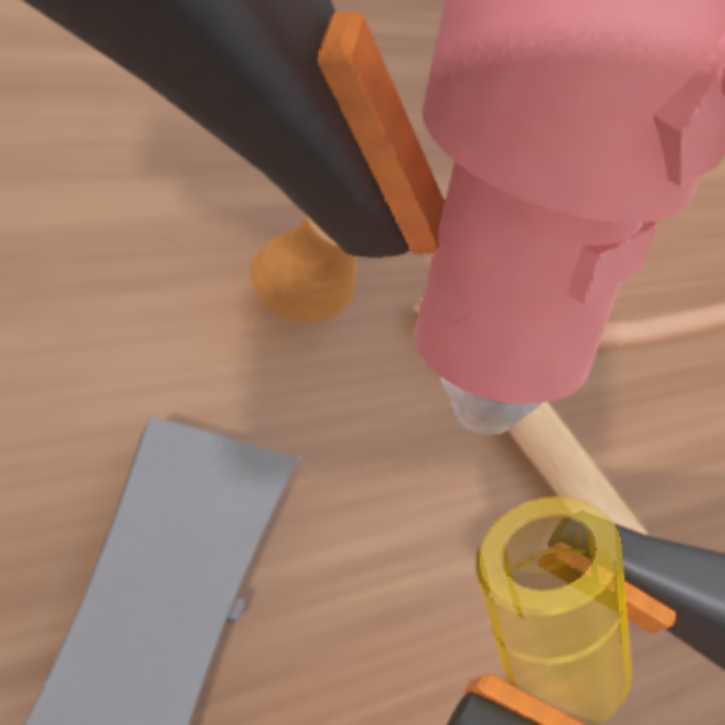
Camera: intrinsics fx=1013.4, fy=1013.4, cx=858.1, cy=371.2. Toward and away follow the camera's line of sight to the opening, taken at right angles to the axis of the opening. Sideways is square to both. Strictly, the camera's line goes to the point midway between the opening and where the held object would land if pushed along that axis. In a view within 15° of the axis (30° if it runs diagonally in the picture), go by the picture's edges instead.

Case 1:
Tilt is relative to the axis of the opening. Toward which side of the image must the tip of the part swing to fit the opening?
Right

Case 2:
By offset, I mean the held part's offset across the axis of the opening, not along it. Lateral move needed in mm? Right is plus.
3 mm

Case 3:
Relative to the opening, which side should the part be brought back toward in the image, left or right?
Right

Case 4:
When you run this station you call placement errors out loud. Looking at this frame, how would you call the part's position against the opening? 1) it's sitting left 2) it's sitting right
1

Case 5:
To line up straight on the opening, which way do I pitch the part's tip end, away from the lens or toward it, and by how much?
Away from the lens, 4°

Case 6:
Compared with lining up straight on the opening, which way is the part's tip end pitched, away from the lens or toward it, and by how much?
Toward the lens, 4°

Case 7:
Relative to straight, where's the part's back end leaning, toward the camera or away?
It's leaning away from the camera.
